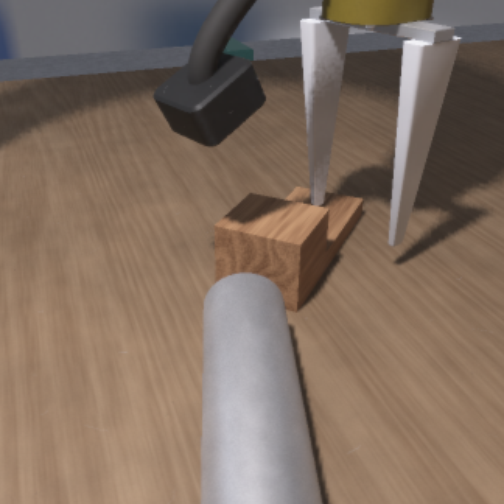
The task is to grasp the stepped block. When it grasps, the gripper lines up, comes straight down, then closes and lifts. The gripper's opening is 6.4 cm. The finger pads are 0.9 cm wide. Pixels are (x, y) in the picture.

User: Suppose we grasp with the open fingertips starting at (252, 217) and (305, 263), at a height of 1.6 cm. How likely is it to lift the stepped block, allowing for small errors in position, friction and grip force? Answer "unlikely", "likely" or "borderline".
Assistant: unlikely
